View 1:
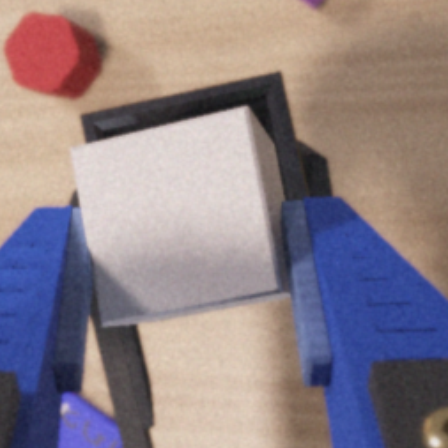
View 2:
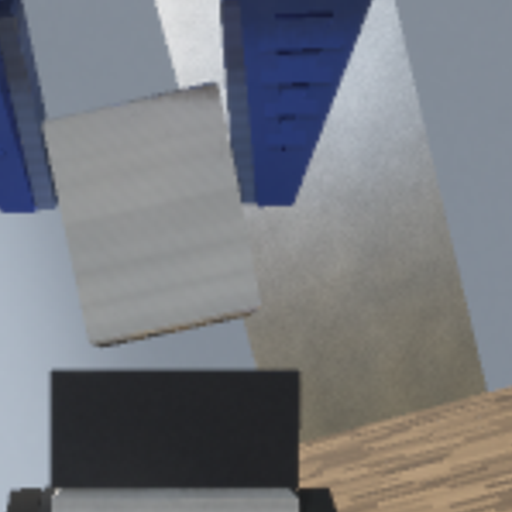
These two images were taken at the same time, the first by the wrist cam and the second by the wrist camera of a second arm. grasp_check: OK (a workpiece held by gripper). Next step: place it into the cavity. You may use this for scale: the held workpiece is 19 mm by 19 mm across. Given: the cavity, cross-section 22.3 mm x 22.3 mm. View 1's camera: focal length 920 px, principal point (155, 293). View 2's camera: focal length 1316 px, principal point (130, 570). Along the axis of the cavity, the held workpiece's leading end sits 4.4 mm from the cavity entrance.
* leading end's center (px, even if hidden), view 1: (214, 235)
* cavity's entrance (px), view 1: (201, 191)
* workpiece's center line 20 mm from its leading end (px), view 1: (181, 221)
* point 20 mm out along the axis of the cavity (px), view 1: (203, 160)
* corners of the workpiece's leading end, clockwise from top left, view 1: (134, 180), (272, 149), (299, 292), (159, 318)
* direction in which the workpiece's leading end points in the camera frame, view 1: [0.24, 0.01, 0.97]
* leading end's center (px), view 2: (175, 330)
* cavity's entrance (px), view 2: (171, 370)
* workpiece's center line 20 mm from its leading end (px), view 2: (139, 153)
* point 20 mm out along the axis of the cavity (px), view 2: (171, 198)
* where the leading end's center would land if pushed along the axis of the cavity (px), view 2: (175, 369)
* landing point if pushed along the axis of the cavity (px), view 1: (213, 239)
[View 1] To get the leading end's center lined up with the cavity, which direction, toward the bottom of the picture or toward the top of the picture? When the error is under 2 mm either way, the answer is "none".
up
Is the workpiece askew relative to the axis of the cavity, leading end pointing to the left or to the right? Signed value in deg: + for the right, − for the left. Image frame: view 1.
12
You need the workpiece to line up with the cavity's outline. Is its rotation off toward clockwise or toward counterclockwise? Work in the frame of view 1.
It's off toward clockwise.
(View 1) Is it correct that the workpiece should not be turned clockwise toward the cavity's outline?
Yes
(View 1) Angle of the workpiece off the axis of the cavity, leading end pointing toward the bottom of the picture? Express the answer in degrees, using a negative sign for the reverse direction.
-3
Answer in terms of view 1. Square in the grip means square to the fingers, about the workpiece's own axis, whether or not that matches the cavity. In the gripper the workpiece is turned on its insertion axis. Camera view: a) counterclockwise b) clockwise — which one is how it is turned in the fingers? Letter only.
a
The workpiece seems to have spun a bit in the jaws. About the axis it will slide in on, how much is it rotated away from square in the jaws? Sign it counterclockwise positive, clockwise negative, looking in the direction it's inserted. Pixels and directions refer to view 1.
9°
